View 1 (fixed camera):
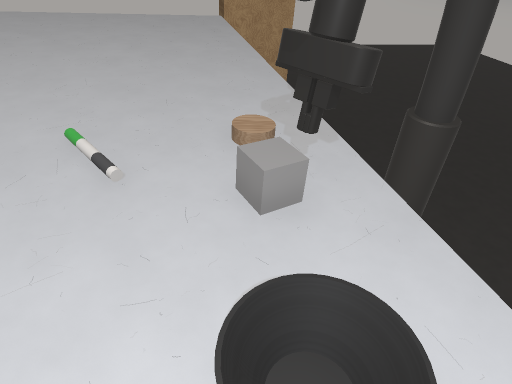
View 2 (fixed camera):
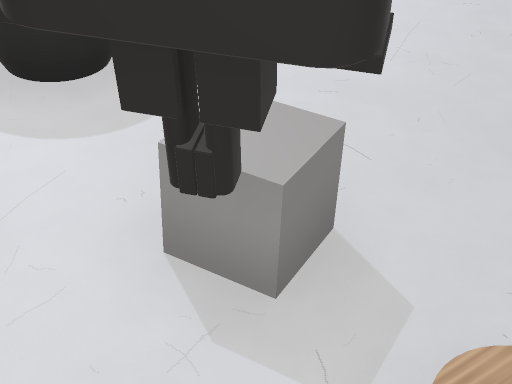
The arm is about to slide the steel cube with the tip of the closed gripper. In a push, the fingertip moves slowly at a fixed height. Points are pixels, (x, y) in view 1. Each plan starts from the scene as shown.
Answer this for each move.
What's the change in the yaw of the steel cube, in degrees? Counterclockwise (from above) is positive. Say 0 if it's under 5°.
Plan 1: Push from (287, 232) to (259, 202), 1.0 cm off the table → -30
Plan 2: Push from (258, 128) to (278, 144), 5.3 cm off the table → -18
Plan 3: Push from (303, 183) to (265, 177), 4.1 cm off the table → -22
